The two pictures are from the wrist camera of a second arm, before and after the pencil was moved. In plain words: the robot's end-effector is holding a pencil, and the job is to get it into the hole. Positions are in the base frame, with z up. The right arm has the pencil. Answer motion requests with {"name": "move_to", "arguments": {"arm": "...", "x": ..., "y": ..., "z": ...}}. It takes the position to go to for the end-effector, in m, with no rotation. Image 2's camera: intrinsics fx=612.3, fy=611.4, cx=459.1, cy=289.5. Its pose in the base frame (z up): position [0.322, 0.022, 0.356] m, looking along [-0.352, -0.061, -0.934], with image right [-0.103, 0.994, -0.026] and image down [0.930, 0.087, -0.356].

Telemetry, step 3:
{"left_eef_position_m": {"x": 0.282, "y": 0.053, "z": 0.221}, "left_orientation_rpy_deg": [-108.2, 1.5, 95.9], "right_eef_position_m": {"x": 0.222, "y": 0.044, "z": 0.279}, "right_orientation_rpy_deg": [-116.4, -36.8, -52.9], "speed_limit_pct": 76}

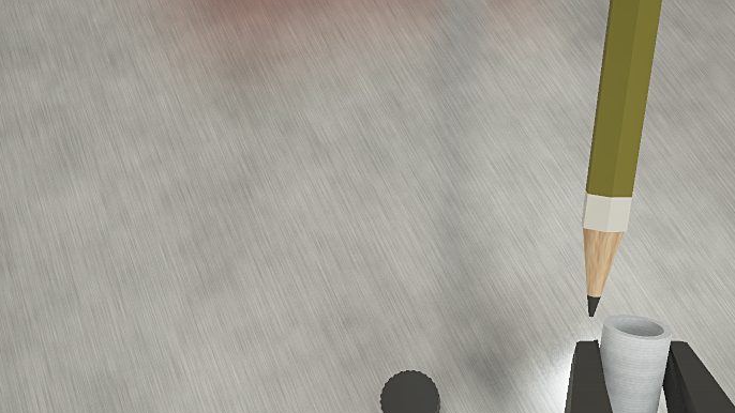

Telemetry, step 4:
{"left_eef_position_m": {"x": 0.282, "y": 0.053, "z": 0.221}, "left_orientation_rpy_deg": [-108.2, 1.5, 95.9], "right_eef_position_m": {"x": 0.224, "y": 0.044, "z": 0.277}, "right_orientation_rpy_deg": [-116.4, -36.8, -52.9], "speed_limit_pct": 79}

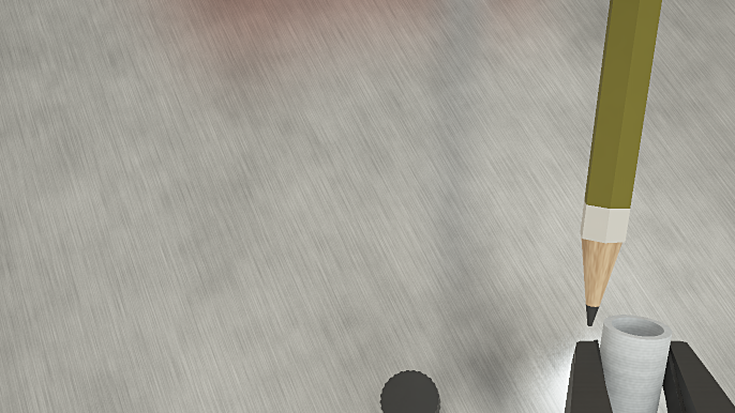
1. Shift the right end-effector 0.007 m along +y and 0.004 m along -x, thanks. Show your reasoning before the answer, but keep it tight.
Now at {"x": 0.224, "y": 0.044, "z": 0.277}
Move by {"x": -0.004, "y": 0.007, "z": 0.000}
x: 0.224 - 0.004 = 0.220
y: 0.044 + 0.007 = 0.051
z: 0.277 + 0.000 = 0.277
So: {"name": "move_to", "arguments": {"arm": "right", "x": 0.220, "y": 0.051, "z": 0.277}}
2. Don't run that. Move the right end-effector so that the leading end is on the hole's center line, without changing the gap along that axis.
{"name": "move_to", "arguments": {"arm": "right", "x": 0.222, "y": 0.055, "z": 0.275}}
